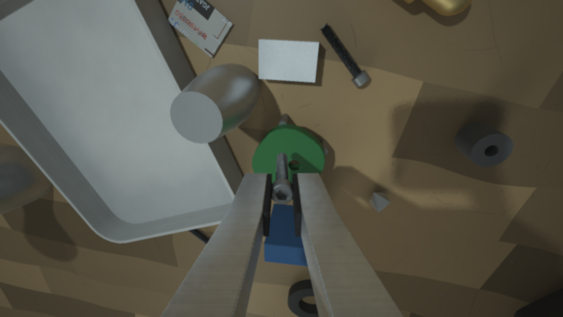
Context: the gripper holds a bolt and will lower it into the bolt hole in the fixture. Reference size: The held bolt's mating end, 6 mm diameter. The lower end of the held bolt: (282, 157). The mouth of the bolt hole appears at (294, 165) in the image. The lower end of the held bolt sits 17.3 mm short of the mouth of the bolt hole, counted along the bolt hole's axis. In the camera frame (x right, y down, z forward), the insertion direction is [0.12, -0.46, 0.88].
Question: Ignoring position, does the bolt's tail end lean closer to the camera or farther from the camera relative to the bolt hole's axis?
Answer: Closer
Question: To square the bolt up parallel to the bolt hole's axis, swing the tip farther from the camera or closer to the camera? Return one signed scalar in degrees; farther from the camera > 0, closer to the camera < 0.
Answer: -6
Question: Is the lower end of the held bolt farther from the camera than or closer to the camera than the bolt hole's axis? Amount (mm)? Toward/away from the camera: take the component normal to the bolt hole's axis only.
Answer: 13 mm closer
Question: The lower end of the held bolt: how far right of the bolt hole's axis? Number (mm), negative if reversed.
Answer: -8
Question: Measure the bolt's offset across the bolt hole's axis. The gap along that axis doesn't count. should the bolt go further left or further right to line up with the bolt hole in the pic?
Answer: further right
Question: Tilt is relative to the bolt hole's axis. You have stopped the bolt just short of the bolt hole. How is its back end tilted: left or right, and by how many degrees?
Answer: Right, 6°
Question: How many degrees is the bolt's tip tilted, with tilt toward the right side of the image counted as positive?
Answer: -6°
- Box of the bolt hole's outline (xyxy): [288, 160, 300, 170]
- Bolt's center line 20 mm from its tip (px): (282, 173)
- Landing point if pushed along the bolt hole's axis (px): (285, 144)
